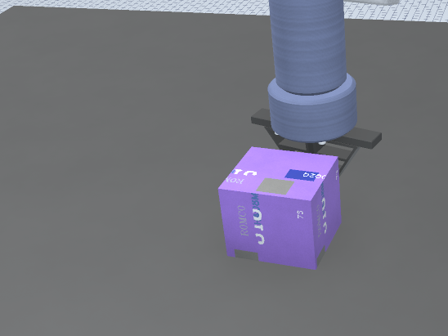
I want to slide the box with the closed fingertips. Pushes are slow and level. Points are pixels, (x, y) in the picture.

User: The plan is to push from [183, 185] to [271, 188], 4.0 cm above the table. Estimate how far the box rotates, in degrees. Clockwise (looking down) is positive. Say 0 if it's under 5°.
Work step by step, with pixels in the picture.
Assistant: In the picture, it goes mostly right.
The center of mass is at [282, 206]. Projected to the push's height, it's at [281, 188].
The push's line passes through the center of mass.
Pushing right, through the center of mass, slides it with almost no turn.
Answer: 0
